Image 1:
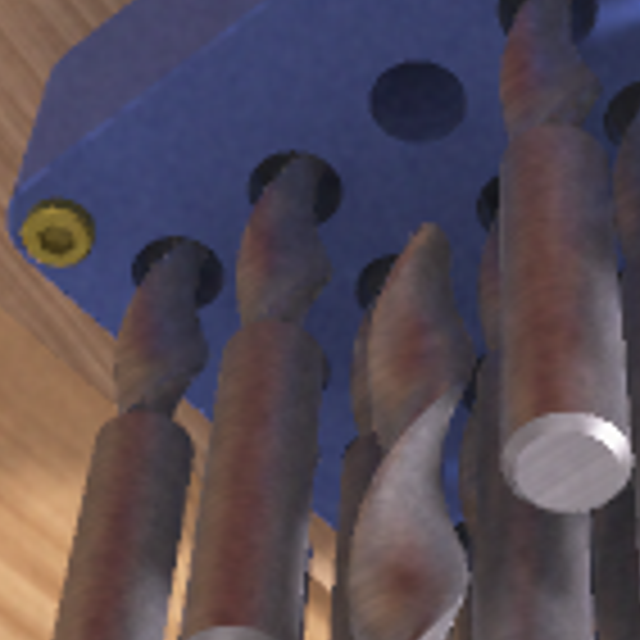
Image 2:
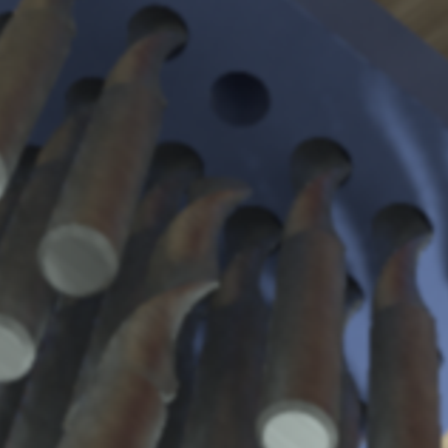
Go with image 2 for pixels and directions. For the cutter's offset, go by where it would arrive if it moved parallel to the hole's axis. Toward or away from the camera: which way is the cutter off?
Away from the camera
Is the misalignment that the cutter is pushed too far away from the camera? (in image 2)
Yes
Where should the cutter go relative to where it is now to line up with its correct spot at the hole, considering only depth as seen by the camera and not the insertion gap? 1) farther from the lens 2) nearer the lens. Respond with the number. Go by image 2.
2
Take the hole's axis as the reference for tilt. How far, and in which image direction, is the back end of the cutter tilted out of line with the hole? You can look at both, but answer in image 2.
6° to the left
